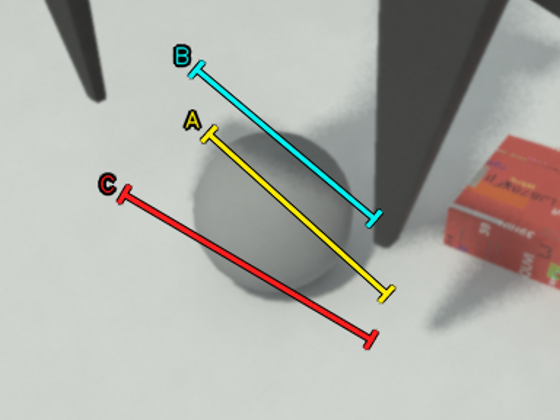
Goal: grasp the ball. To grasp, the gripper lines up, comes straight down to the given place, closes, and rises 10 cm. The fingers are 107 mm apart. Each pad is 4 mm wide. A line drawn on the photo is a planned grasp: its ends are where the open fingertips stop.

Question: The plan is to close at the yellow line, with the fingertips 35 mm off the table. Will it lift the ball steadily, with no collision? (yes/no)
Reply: yes
